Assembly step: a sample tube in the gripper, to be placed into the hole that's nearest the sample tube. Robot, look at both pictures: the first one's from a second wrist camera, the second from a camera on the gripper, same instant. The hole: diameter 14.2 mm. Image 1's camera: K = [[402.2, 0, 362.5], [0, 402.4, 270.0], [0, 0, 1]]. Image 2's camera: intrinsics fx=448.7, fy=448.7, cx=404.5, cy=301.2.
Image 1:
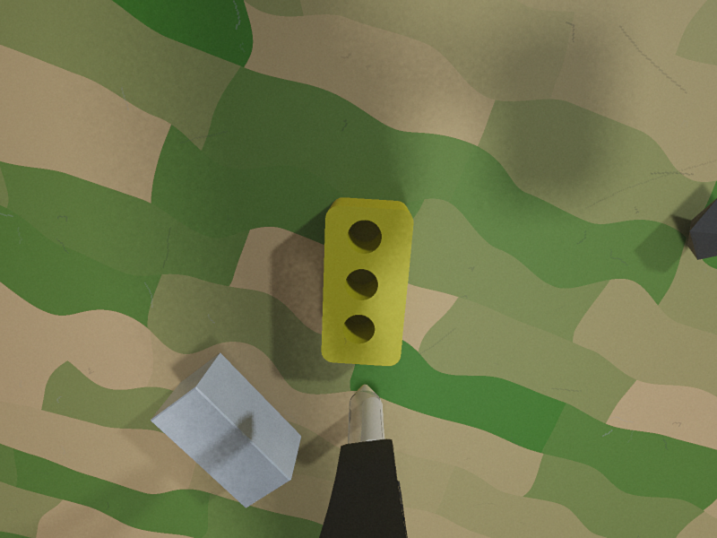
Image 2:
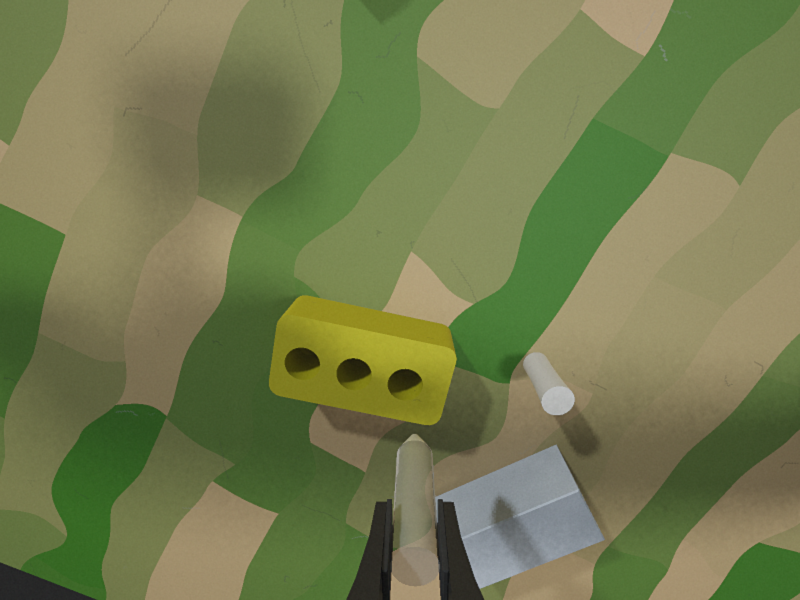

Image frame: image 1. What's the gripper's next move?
Shift the sample tube 3.3 mm left and 3.1 mm toward the camera. Then push it straight in.
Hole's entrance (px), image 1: (358, 329)
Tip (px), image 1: (364, 387)
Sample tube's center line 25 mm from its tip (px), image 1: (365, 437)
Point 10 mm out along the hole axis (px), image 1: (358, 339)
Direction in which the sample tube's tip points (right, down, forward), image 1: [-0.01, -0.30, 0.96]
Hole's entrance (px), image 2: (405, 384)
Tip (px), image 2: (414, 437)
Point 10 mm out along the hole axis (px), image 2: (404, 397)
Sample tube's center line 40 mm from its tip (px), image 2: (415, 537)
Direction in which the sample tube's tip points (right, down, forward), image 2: [0.02, -0.28, 0.96]
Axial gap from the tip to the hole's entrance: 39.6 mm
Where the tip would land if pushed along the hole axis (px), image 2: (414, 378)
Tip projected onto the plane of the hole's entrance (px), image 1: (366, 335)
